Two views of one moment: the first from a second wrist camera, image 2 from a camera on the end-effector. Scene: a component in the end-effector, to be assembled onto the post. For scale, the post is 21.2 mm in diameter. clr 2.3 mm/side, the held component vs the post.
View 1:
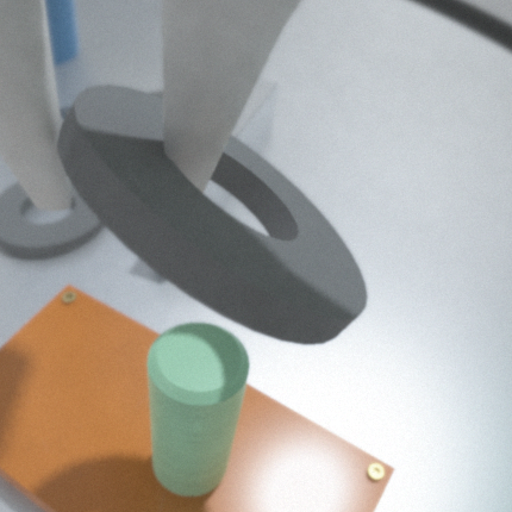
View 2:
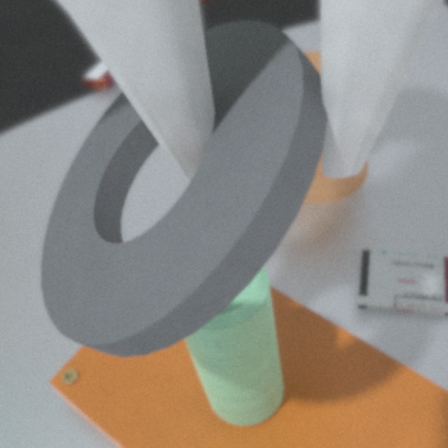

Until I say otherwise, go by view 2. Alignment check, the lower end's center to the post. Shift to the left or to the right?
Right
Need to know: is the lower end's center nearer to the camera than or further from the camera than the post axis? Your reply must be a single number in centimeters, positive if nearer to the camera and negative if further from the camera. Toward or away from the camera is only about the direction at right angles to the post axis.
0.48
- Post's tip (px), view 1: (199, 355)
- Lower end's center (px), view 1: (214, 211)
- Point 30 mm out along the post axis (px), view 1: (207, 244)
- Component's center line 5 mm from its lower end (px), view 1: (231, 189)
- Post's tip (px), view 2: (216, 280)
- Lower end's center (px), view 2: (174, 184)
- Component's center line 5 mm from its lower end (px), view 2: (151, 169)
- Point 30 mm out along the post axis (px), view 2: (190, 171)
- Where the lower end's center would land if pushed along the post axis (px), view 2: (208, 302)
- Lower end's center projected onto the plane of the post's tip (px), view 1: (204, 334)
